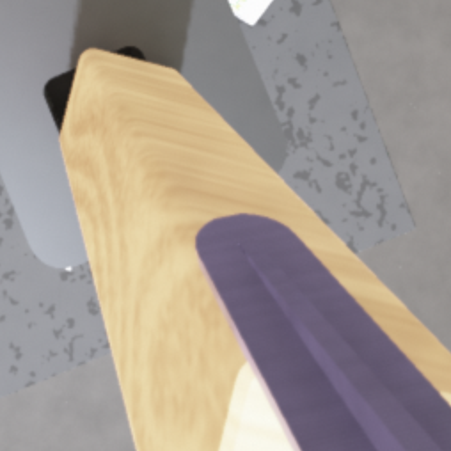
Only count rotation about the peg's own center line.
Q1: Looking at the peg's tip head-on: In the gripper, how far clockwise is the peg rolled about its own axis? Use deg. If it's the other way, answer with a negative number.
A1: -24.9
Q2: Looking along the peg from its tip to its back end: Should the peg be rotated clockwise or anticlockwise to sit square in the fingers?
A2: clockwise
